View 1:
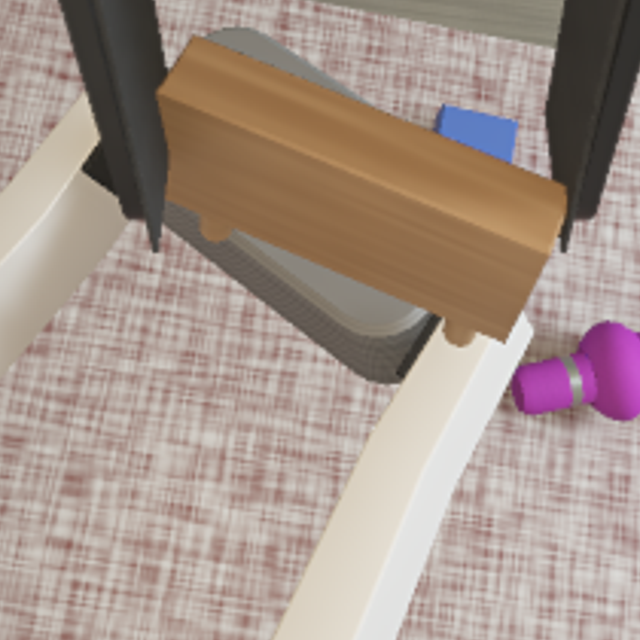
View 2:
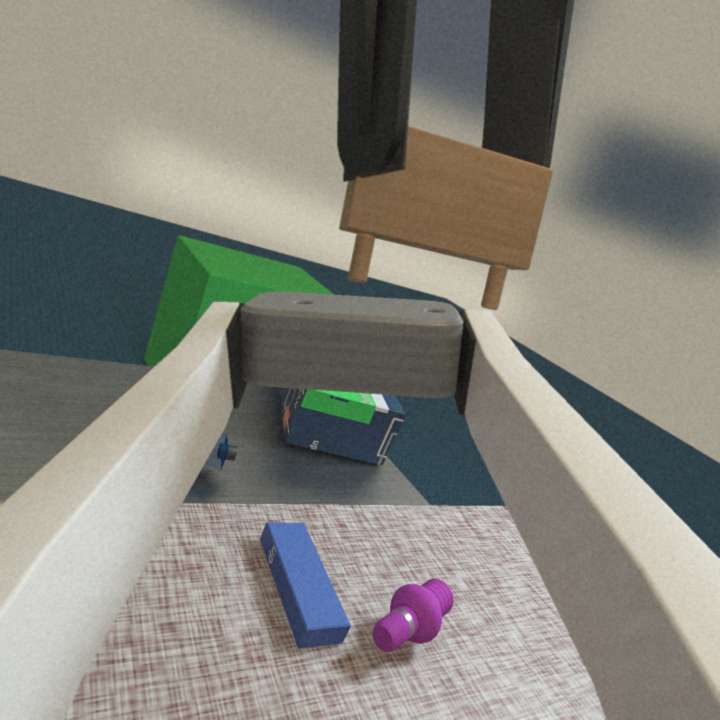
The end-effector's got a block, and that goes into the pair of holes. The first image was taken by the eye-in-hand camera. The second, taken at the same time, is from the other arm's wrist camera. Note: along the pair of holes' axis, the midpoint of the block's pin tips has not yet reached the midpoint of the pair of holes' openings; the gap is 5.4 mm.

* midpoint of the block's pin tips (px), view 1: x=335, y=280
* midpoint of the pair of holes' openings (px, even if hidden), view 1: x=315, y=186
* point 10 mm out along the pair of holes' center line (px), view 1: x=305, y=151
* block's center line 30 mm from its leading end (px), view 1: x=360, y=162
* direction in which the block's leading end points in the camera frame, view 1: [-0.11, 0.54, 0.83]
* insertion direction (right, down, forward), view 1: [0.10, 0.52, 0.85]
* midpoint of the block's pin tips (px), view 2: x=425, y=296
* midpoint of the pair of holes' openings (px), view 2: x=368, y=306
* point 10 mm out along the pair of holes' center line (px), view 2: x=370, y=268
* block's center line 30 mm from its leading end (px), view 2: x=453, y=169
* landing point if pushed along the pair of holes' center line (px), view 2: x=423, y=317
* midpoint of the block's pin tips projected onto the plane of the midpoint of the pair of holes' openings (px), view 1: x=340, y=296

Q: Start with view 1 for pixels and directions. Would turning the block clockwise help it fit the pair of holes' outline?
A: Yes.

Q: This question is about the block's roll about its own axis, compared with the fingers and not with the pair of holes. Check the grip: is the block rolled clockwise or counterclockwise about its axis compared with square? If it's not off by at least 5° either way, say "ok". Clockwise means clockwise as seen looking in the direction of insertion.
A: clockwise

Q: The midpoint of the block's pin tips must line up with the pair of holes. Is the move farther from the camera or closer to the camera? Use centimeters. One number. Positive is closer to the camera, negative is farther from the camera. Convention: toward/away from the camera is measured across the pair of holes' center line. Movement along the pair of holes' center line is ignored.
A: -1.8

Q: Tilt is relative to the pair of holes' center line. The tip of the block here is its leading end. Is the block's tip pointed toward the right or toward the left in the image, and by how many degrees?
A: Toward the left, 12°

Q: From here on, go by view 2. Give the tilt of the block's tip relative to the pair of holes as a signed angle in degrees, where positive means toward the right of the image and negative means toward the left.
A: -8°

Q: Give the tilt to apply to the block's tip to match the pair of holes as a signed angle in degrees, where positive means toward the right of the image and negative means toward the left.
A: +8°
